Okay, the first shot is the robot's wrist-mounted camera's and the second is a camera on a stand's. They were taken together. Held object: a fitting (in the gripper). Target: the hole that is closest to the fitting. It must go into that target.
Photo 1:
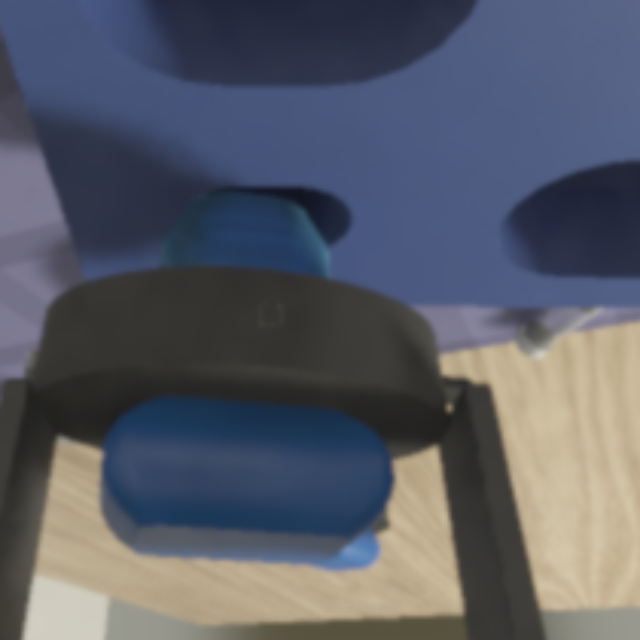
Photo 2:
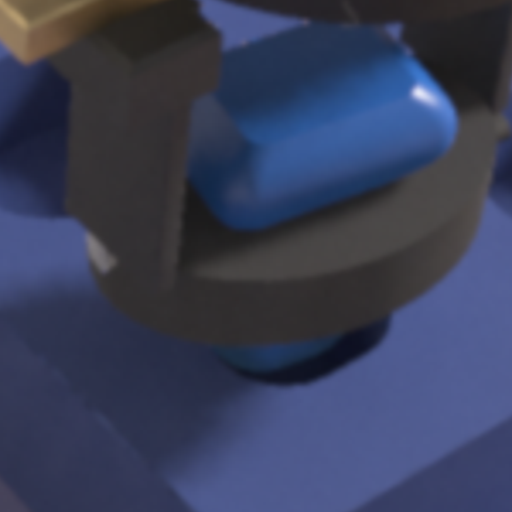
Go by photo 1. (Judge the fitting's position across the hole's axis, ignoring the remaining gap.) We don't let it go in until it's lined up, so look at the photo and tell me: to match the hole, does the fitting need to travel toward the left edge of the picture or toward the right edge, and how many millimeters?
Toward the right edge, 4 mm
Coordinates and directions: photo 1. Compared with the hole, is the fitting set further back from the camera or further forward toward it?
Further forward
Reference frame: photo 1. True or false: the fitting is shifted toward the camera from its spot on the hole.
True
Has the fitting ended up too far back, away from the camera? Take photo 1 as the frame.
No
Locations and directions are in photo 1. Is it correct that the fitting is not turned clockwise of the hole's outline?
No
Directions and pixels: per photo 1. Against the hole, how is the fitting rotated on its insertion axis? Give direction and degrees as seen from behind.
Clockwise 10°
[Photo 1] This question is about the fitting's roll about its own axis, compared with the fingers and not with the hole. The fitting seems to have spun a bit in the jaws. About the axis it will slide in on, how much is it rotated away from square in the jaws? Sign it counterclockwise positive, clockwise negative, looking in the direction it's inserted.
-10°
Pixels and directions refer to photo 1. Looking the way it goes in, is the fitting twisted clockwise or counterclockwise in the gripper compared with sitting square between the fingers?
It's twisted clockwise in the gripper.
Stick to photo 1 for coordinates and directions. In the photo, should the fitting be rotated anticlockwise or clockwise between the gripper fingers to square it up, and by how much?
It should be rotated 10° anticlockwise between the fingers.
